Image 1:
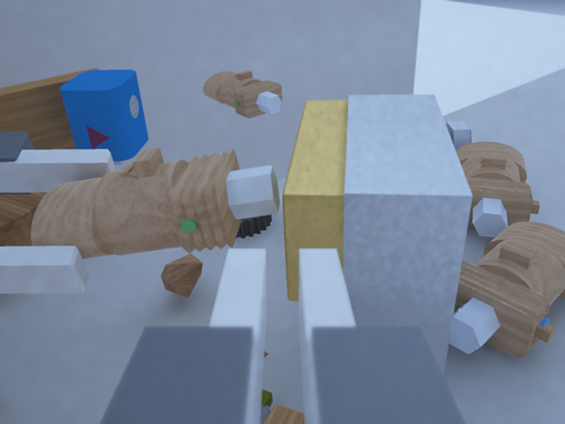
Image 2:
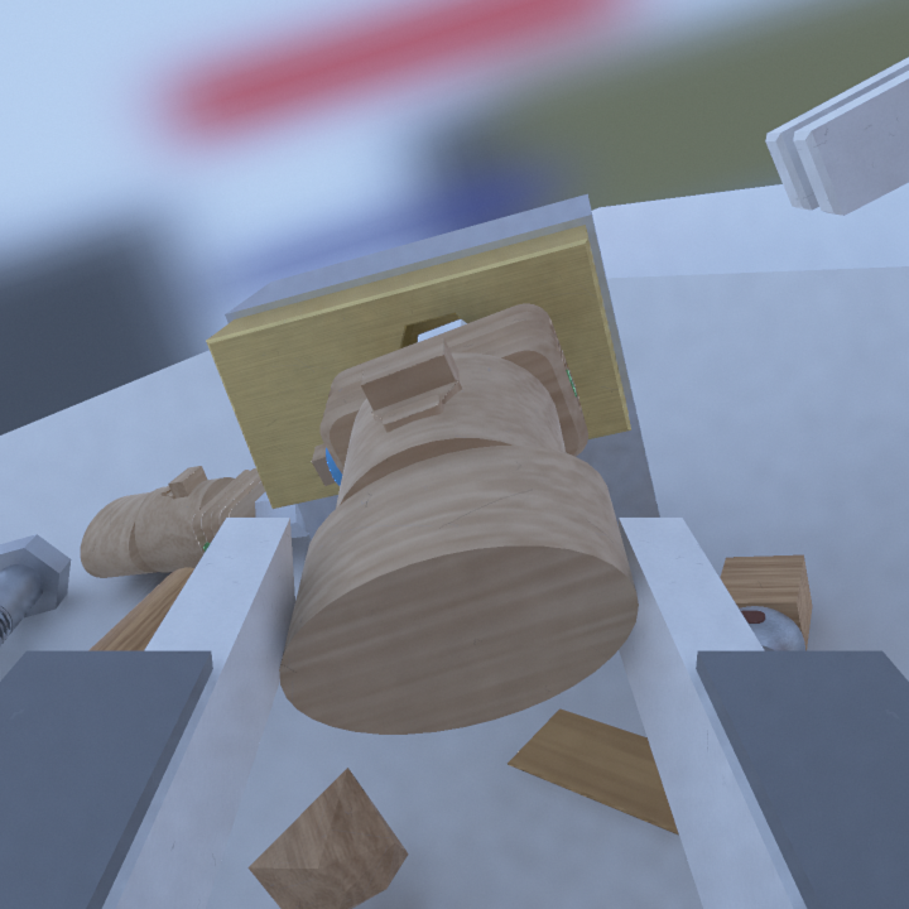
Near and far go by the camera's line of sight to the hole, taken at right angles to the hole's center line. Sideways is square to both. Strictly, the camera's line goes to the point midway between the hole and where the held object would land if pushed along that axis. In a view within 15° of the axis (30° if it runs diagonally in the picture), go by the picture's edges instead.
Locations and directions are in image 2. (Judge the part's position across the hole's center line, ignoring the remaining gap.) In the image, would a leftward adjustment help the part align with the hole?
Yes

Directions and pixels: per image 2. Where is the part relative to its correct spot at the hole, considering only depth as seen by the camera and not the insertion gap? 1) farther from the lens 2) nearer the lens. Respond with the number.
2

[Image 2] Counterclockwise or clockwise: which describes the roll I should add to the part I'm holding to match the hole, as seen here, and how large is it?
Clockwise, 5.4°.

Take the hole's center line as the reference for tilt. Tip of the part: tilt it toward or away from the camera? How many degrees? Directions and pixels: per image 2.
Away, 4.3°

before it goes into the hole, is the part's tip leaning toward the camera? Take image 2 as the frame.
yes

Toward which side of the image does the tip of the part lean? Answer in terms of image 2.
Left
